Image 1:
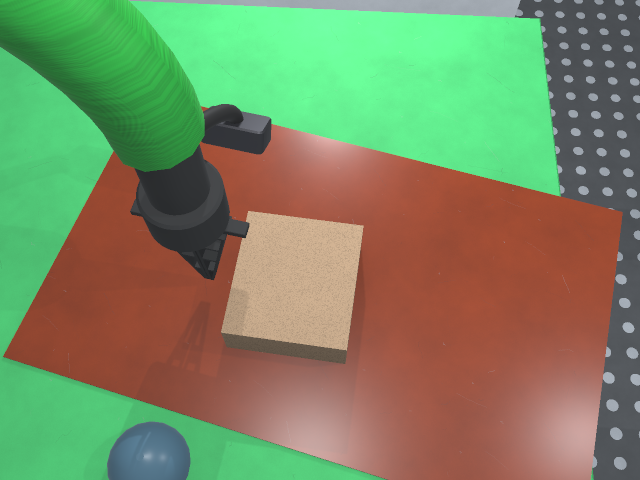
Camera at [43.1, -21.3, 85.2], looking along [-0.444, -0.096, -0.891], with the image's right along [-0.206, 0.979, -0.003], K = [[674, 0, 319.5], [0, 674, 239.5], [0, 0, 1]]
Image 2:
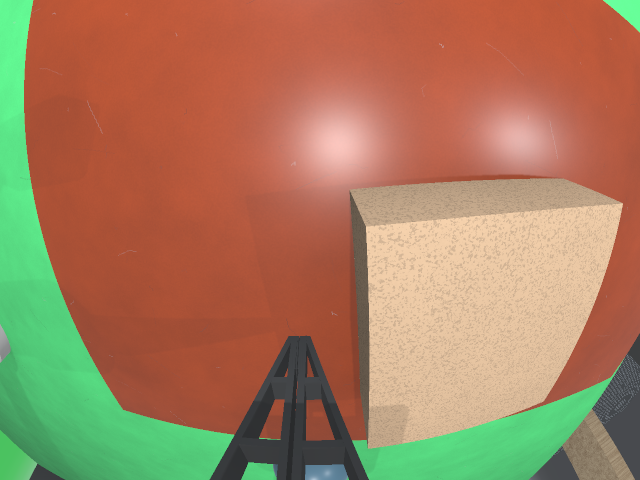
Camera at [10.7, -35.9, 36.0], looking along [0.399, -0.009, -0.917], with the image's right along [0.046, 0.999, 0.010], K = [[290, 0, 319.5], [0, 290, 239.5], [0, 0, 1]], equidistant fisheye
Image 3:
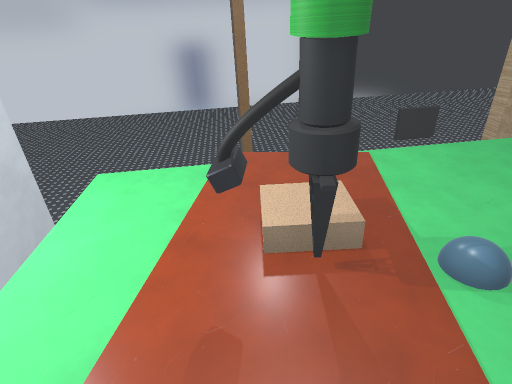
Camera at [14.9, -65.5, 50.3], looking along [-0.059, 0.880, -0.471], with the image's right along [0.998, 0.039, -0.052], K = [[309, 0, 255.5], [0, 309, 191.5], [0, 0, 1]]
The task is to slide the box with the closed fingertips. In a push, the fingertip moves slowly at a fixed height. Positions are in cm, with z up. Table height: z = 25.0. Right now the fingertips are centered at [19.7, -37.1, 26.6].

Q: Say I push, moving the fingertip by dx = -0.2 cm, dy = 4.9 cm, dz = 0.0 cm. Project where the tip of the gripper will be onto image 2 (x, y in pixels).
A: [410, 331]

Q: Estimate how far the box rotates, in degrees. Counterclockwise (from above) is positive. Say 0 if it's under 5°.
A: 0

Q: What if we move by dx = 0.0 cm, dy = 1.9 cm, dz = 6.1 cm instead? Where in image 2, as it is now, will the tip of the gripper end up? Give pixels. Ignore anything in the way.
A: [355, 472]

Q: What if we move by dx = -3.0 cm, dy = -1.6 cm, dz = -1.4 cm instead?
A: [259, 268]

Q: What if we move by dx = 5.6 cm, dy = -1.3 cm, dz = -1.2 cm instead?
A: [287, 394]

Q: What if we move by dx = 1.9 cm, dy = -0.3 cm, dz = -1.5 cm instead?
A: [298, 349]

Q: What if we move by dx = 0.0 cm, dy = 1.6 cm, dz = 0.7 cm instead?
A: [337, 353]
